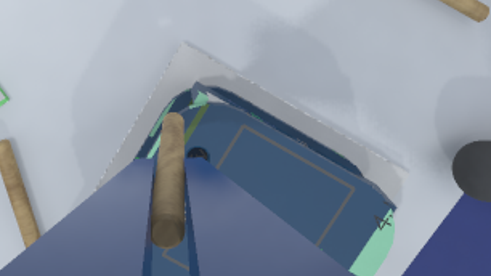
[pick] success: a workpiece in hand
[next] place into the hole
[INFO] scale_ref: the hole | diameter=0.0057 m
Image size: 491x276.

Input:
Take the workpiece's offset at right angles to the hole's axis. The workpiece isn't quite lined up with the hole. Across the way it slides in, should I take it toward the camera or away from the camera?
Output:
away
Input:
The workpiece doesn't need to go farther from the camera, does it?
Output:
Yes, it does.
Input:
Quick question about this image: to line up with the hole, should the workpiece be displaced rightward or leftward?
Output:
It should be displaced rightward.
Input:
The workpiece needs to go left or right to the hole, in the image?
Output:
Right
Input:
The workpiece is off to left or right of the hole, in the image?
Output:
Left
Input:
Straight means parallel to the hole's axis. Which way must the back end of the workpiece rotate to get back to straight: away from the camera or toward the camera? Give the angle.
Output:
Away from the camera, 2.1°
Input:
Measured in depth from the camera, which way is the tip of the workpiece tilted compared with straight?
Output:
Away from the camera
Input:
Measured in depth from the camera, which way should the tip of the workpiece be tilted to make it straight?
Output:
Toward the camera
